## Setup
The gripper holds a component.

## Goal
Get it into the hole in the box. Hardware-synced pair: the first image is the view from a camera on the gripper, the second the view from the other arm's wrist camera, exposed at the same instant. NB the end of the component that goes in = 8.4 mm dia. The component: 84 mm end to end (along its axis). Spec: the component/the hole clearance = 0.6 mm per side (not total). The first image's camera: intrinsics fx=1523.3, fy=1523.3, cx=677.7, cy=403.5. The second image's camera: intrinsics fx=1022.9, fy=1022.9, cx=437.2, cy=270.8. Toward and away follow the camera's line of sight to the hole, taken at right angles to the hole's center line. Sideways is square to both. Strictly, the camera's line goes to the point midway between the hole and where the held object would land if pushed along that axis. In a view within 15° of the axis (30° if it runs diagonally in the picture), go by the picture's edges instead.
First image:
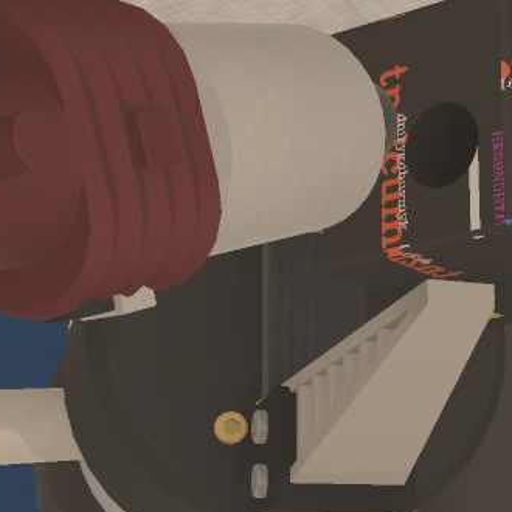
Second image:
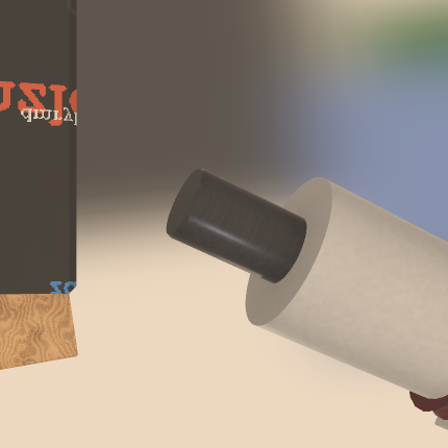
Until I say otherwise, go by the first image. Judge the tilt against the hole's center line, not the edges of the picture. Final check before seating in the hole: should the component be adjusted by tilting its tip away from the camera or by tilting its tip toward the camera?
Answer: It should be adjusted by tilting its tip 19° toward the camera.
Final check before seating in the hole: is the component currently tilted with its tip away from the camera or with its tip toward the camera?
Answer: It is tilted with its tip 19° away from the camera.
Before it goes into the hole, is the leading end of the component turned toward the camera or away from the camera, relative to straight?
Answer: away
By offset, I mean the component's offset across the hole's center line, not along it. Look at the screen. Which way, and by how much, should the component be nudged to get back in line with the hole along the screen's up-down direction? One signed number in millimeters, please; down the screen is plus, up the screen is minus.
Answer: -2 mm
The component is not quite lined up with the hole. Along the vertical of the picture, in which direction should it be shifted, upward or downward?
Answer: Upward
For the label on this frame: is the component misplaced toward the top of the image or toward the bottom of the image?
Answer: Bottom
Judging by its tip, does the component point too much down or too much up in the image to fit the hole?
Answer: up
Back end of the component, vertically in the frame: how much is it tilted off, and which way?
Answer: 15°, down
